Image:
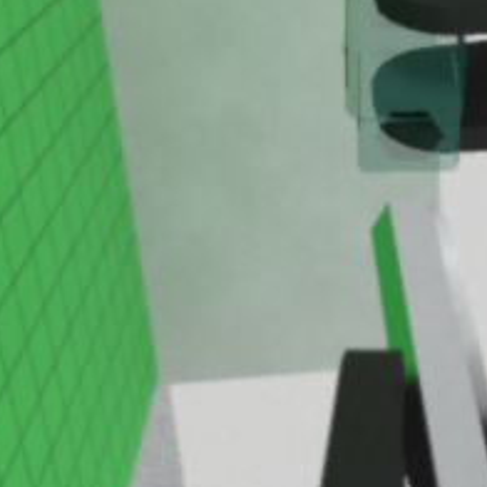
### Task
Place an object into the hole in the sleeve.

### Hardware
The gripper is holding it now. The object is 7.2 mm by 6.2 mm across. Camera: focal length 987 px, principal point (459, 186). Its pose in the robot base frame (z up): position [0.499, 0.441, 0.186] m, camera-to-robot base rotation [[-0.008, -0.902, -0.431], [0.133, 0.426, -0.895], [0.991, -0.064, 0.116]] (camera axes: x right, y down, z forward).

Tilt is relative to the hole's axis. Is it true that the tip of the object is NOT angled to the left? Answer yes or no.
no

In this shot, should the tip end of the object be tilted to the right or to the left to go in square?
It should be tilted to the right.

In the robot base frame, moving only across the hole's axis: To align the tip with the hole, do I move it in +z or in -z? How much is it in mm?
+z, 0.6 mm

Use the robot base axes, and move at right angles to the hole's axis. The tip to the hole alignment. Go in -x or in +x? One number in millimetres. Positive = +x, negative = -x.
-3.0

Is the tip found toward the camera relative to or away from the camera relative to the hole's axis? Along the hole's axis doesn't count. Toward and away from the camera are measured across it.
toward

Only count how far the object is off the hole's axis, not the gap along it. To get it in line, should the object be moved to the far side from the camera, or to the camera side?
To the far side from the camera, 3.1 mm.

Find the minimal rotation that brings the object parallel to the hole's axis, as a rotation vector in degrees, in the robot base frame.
[-5, -1, 1]

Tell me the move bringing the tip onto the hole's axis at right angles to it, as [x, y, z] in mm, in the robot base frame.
[-3.0, -0.7, 0.6]

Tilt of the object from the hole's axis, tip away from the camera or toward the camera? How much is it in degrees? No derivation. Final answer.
away, 1.0°

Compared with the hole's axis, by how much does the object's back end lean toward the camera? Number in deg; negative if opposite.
1.0

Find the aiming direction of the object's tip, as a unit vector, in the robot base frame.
[0.23, -0.97, -0.03]
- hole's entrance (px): (409, 136)
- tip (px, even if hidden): (409, 222)
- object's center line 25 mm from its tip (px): (453, 448)
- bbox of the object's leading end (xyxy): [377, 198, 440, 245]
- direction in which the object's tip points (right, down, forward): [-0.17, -0.62, 0.77]
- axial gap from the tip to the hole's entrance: 17.1 mm
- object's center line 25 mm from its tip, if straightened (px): (422, 455)
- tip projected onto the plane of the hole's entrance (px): (403, 112)
